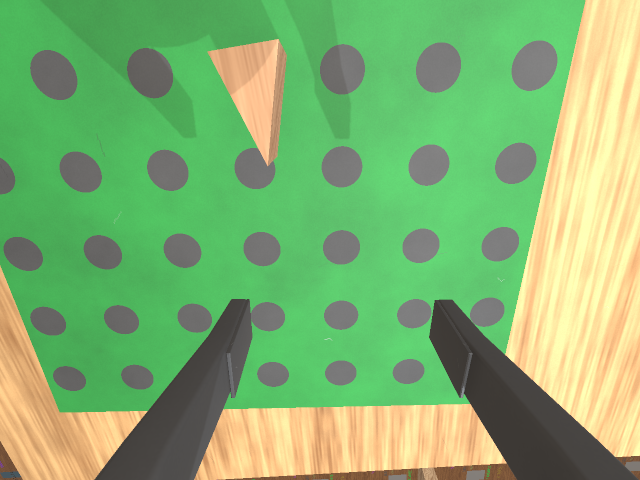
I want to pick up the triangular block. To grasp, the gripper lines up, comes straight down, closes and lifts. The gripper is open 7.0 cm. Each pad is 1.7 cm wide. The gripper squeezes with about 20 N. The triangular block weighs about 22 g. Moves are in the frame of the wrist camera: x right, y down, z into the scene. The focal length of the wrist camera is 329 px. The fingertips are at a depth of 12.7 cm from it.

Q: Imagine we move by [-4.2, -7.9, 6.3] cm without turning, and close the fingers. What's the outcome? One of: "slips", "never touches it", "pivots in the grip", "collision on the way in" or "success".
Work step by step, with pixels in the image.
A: Open fingertips: [201, 155] and [322, 156]
Their height above the table: 1.4 cm
Way in: clear.
The fingers overlap it by 2.9 cm from their tips.
Width at the pads: 0.5 cm
Once gripped, the pads press on it about 15° from head-on.
Weight: about 22 g
Center of mass: [259, 91], 3.0 cm horizontally from the middle of where it's gripped
The pads can hold that.
Answer: success
